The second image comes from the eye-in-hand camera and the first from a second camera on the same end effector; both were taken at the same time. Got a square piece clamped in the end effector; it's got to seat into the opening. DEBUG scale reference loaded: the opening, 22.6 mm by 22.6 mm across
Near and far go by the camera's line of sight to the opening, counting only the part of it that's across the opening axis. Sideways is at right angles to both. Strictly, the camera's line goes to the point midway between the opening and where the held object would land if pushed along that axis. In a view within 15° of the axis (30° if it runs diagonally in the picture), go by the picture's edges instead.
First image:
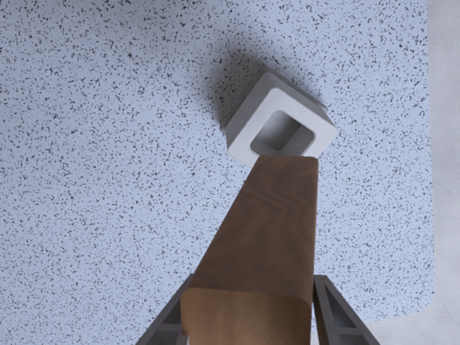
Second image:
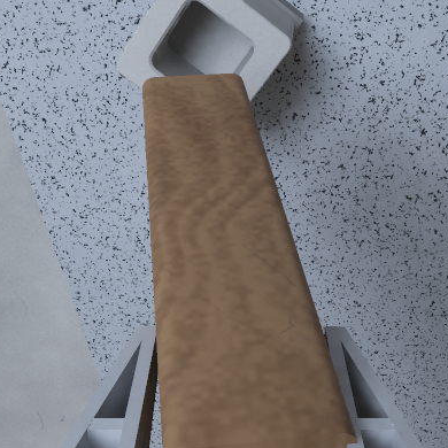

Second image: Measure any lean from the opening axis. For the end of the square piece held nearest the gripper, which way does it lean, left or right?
right
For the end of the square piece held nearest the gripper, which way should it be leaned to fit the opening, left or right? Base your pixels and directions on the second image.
left
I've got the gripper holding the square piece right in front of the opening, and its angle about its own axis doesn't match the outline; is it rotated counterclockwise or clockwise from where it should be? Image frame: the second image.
It's rotated 36° counterclockwise from where it should be.
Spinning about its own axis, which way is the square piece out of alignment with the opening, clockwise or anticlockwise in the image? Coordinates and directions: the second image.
It's out anticlockwise.
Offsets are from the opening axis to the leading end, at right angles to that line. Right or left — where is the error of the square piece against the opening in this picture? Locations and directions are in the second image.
Right
